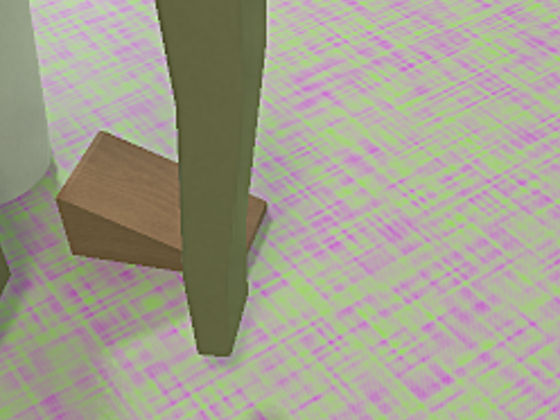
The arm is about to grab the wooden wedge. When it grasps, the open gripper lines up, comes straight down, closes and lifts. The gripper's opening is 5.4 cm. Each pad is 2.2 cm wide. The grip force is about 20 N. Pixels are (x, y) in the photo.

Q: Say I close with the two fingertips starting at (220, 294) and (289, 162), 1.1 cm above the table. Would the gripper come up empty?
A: Yes.
